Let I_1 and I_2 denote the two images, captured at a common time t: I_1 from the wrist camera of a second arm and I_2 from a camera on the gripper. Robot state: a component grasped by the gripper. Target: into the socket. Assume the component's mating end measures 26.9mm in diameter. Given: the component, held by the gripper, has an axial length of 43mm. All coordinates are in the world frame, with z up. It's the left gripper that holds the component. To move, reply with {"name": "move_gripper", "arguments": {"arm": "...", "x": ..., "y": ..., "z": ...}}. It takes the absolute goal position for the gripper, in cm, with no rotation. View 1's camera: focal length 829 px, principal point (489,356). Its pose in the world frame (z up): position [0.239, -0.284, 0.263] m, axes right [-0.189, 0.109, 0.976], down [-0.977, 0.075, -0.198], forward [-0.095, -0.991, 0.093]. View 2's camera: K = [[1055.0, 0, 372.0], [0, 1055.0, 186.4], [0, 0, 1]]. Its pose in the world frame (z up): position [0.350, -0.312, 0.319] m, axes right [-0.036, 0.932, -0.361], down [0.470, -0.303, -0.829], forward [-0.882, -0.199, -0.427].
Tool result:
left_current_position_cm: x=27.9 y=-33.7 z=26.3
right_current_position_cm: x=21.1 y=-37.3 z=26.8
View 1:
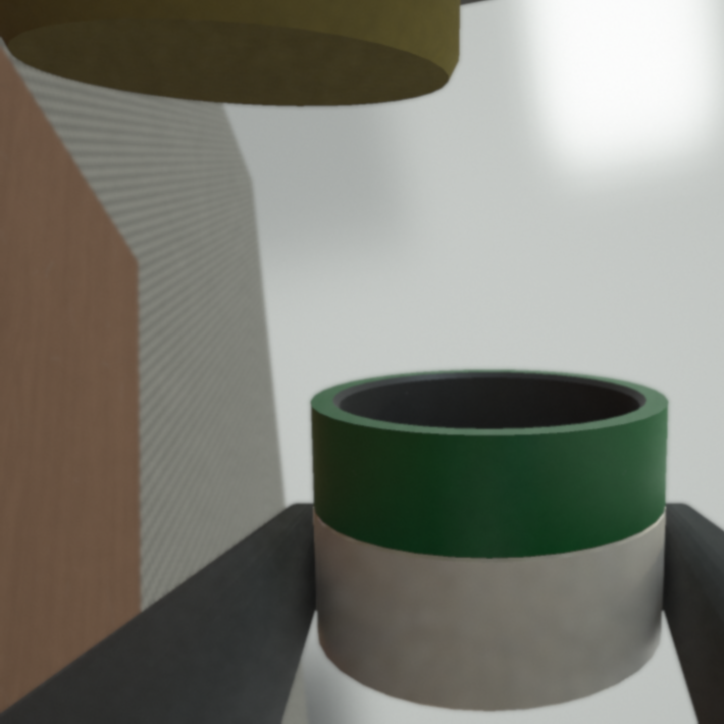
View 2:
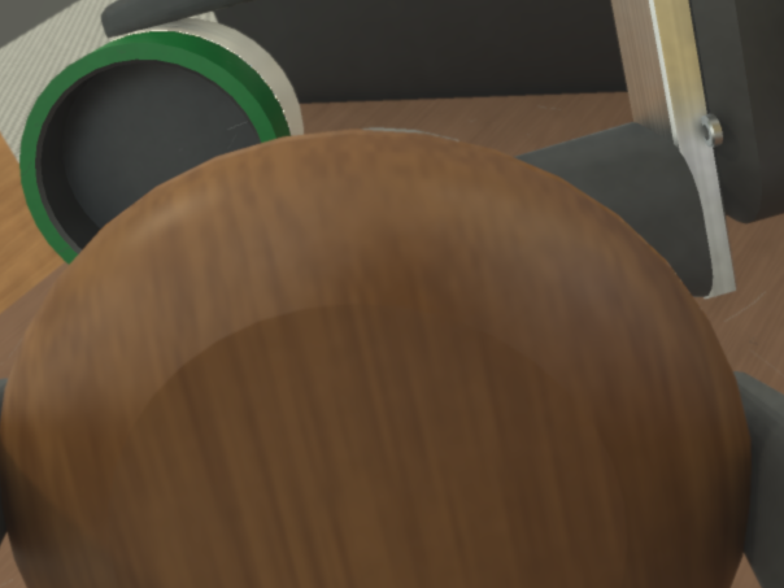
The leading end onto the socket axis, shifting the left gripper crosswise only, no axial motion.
{"name": "move_gripper", "arguments": {"arm": "left", "x": 27.7, "y": -36.5, "z": 28.1}}
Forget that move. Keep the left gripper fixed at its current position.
{"name": "move_gripper", "arguments": {"arm": "left", "x": 27.9, "y": -33.7, "z": 26.3}}
